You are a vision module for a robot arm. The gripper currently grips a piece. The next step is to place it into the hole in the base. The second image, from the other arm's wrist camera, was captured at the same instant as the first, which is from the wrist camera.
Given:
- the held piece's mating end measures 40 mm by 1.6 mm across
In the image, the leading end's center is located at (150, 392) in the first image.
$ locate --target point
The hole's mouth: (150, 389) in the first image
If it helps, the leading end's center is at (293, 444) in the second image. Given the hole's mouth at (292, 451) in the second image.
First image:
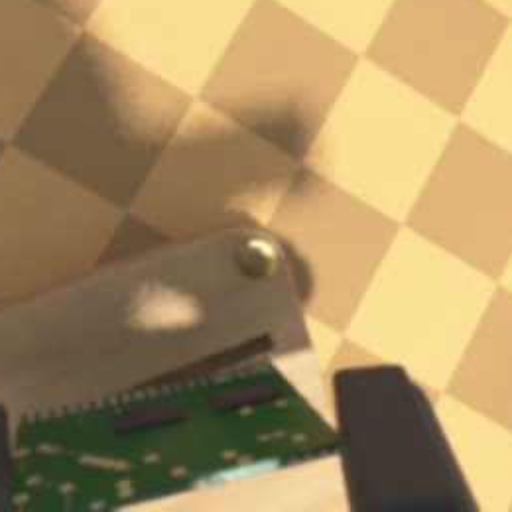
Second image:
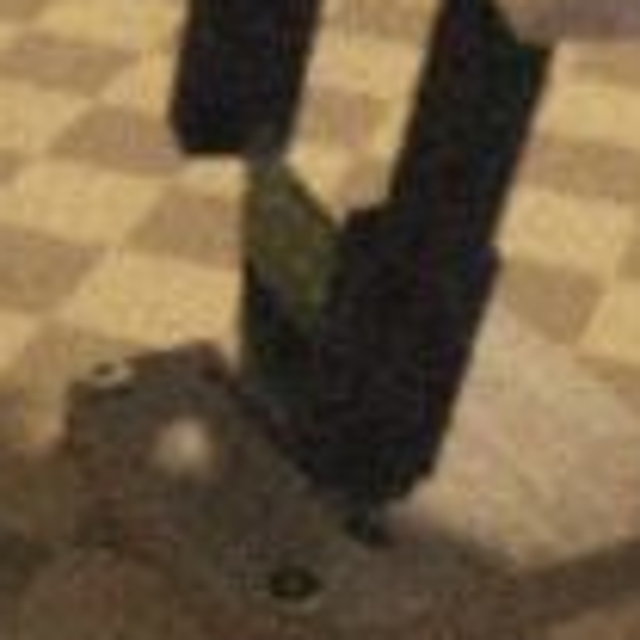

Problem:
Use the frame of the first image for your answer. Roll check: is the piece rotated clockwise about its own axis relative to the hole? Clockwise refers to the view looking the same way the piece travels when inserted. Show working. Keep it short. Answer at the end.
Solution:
Across its leading end, its midline runs from (18, 420) to (272, 367)
Matched to the hole, that would run from (23, 445) to (267, 343)
So it's rolled about 11° clockwise
So: yes
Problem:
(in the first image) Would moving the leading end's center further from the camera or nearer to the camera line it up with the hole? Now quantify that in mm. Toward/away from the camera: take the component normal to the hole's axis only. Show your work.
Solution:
The first image: leading end at (150, 392), hole at (150, 389)
The second image: leading end at (293, 444), hole at (292, 451)
Let g be the gap along the axis, d the offset away from the first image's camera, and s the offset to the right in the first image
s ≈ 0.0 mm
In the first image it looks 0.4 mm out along the axis: 0.35 g + 0.94 d = 0.4
In the second image it looks 0.8 mm out along the axis: 0.84 g + 0.27 d + 0.48 s = 0.8
Solving: g = 0.9 mm, d = 0.1 mm
So: nearer, 0.1 mm
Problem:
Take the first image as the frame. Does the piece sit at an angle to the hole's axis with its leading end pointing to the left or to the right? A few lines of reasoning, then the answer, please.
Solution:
Leading end at (150, 392)
30 mm back along its center line: (184, 477)
If it were straight, that would be at (174, 483)
The difference has a component of 10.8 px to the right
At about 8.66 px/mm, that's 10.8 / 8.66 = 1.2 mm
Its back end leans asin(1.2 / 30) = 2° that way, so its leading end points to the left
So: left
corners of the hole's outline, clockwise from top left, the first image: (16, 433), (269, 333), (273, 349), (21, 451)
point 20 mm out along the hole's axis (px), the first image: (164, 443)
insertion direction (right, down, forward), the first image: [-0.23, 0.06, 0.97]
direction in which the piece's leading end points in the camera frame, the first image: [-0.27, 0.07, 0.96]
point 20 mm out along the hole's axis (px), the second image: (304, 299)
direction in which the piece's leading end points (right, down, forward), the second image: [-0.04, 0.92, 0.40]
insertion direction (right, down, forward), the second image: [-0.07, 0.90, 0.43]
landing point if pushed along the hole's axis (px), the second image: (293, 451)
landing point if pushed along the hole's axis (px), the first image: (150, 390)
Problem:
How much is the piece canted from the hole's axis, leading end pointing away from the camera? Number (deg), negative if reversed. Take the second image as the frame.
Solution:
-2
